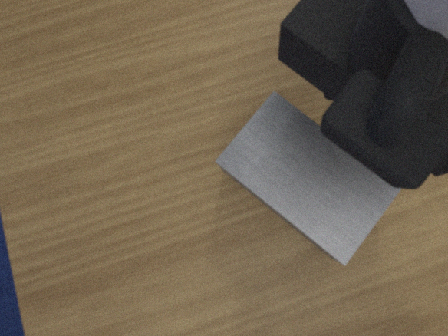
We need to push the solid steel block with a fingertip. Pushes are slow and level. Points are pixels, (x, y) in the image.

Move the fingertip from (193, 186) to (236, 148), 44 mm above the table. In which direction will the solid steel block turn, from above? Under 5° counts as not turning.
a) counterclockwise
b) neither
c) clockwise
c
